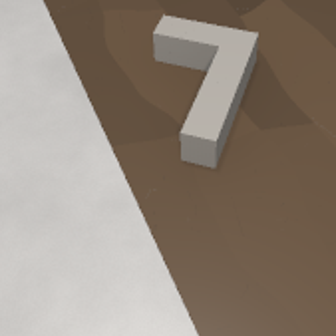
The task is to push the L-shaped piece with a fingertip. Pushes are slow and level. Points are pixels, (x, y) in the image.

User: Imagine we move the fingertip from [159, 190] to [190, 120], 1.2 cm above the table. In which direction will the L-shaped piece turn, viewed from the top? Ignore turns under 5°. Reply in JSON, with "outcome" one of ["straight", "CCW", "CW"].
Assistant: {"outcome": "straight"}
